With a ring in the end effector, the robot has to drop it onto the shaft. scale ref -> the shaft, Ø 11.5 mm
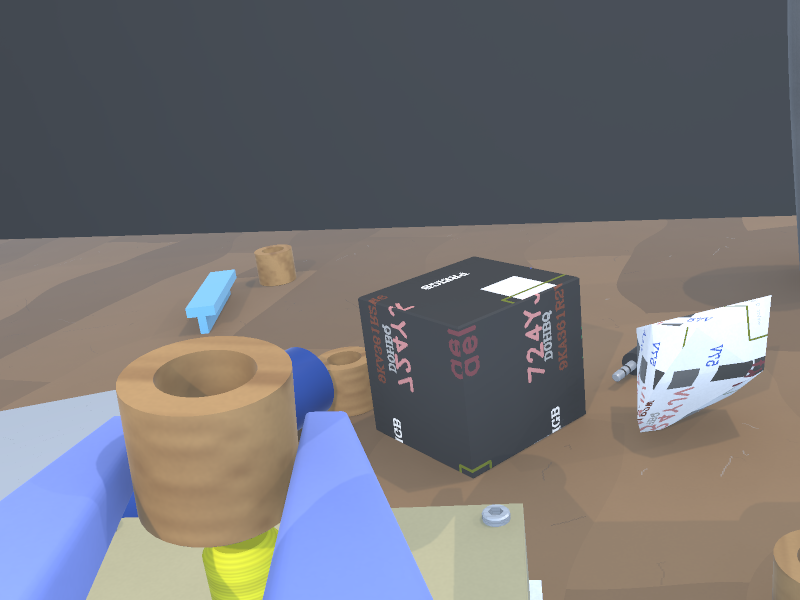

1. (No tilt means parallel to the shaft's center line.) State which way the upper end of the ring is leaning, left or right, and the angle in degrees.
Right, 4 degrees

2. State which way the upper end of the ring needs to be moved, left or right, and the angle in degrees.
Left, 4 degrees

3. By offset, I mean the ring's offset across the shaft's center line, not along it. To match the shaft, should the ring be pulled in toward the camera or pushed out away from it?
Pulled in

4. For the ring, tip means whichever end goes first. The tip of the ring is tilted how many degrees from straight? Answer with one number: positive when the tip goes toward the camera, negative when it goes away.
-5°

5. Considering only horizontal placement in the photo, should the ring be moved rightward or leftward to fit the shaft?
It should be moved rightward.

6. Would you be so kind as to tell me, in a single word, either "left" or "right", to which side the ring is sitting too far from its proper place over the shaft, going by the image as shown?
left

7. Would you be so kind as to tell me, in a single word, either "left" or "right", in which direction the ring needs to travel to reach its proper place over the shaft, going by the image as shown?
right
